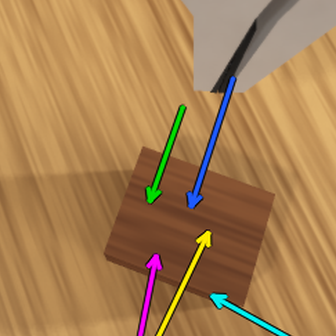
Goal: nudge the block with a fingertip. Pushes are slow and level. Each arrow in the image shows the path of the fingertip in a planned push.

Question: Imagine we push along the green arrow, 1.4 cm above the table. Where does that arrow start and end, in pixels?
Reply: From (182, 107) to (150, 200)

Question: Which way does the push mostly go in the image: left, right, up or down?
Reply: down

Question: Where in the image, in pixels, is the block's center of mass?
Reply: (185, 229)

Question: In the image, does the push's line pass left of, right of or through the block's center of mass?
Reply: Left of it

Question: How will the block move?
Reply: It slides, and turns counterclockwise by about 25° (seen from above).
